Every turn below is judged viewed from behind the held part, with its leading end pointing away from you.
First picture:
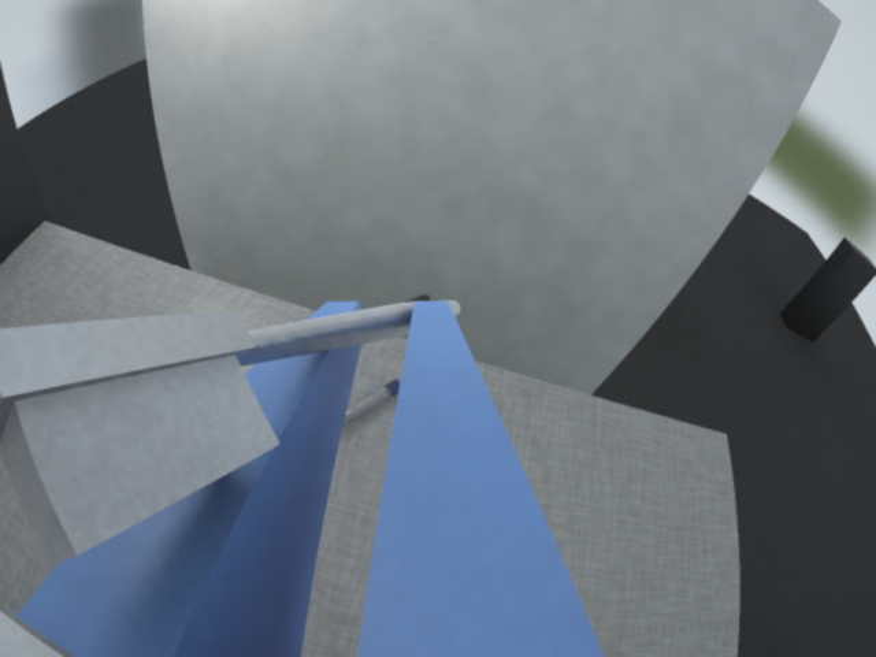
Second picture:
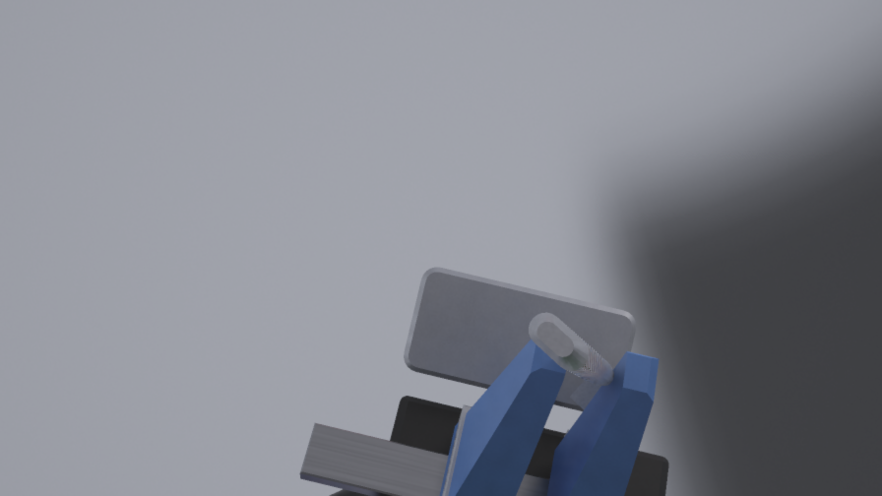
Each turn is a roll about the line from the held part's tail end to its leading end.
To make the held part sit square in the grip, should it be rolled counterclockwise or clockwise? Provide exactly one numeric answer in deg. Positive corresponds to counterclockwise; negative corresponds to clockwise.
-30
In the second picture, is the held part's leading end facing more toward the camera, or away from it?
Toward
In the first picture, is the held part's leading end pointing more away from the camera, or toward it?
Away
